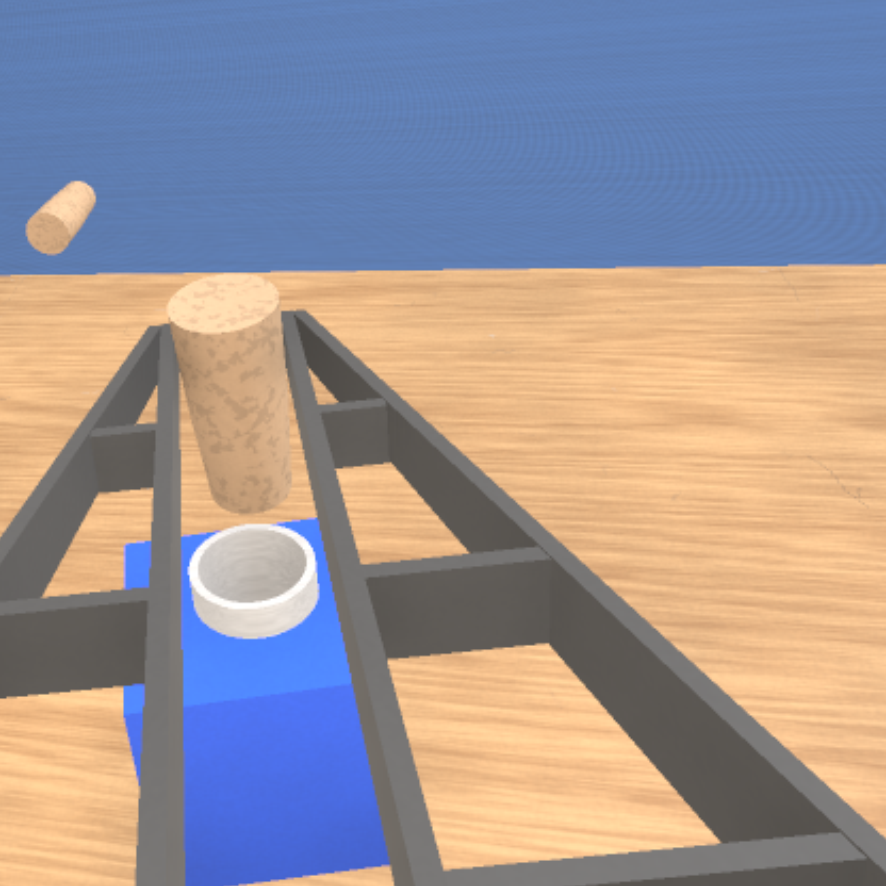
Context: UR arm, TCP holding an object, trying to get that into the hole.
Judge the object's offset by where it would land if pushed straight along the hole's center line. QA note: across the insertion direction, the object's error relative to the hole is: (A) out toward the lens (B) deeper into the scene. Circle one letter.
B
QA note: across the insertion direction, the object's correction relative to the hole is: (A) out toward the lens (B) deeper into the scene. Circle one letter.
A
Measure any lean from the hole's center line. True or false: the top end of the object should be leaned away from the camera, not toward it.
True
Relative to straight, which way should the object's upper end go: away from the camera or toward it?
Its upper end should go away from the camera.
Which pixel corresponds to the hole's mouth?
(251, 564)
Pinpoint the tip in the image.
(251, 486)
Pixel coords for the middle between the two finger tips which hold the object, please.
(228, 338)
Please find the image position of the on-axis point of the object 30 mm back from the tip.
(224, 310)
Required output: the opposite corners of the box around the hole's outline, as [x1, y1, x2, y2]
[197, 529, 306, 602]
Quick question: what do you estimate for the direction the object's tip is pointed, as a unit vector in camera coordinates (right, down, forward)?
[0.14, 0.84, 0.52]
